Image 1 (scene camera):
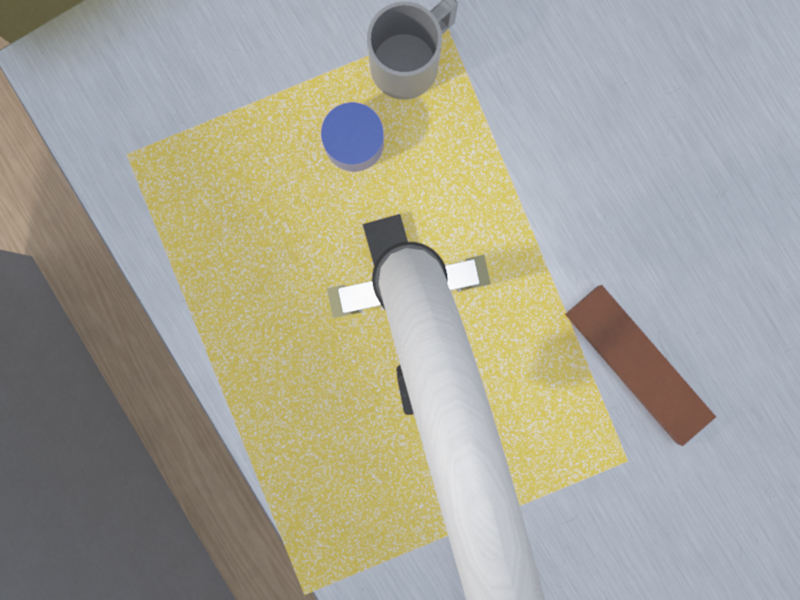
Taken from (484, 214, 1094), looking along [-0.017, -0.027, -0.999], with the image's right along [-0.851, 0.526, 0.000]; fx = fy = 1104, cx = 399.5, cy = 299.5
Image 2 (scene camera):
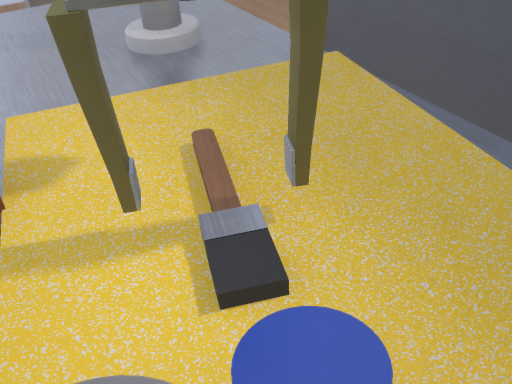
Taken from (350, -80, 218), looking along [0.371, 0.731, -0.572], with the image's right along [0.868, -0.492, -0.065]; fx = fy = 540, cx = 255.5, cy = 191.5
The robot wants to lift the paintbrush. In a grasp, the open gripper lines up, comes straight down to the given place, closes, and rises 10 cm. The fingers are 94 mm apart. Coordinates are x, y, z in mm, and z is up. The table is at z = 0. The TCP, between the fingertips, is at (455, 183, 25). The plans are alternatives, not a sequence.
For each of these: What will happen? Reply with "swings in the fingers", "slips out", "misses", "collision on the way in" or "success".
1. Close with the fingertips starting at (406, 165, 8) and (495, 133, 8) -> success
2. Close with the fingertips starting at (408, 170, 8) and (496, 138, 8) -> success
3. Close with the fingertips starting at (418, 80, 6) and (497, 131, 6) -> slips out
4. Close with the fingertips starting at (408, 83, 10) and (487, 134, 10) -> slips out
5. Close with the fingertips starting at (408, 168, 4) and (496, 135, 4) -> success
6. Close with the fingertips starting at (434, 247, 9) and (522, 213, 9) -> success
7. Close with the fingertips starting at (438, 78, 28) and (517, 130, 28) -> misses
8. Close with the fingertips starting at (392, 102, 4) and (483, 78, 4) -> misses
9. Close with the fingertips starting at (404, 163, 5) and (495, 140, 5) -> success
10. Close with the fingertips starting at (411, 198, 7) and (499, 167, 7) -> success
